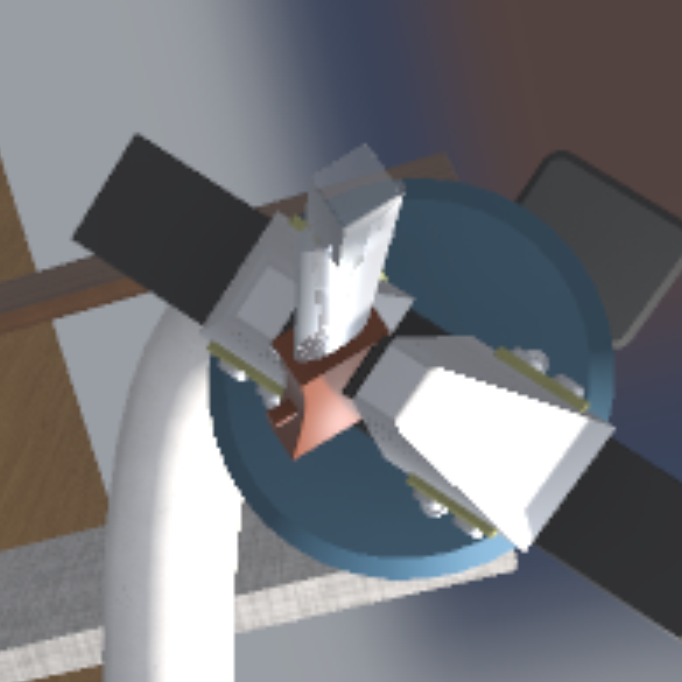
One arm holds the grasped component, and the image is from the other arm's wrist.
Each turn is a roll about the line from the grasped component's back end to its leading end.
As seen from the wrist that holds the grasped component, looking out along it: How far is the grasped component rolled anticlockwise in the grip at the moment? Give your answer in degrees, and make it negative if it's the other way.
23
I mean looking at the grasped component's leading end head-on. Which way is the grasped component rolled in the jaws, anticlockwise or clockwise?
Clockwise
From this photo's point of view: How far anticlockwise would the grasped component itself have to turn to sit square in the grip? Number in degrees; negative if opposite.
23
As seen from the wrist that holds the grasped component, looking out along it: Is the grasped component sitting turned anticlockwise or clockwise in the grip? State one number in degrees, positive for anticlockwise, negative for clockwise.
23
